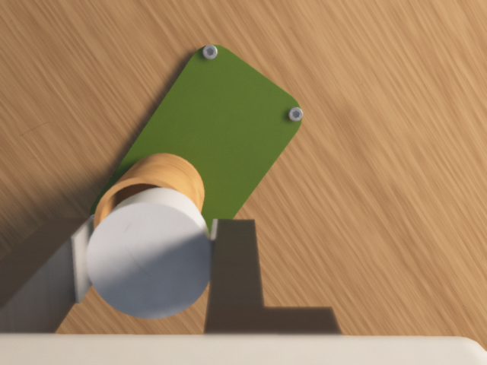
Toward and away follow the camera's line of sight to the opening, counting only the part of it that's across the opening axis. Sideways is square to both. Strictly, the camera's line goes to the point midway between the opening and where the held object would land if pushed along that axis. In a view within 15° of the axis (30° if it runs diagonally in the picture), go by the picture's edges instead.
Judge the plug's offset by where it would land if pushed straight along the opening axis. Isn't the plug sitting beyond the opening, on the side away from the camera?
No

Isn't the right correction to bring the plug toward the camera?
No

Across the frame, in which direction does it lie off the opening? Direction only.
right

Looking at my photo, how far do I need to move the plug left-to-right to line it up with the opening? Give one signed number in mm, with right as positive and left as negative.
-5.1 mm

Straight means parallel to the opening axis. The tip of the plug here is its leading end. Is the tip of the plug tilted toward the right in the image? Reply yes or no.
no

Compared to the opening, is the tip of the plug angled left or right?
Left.
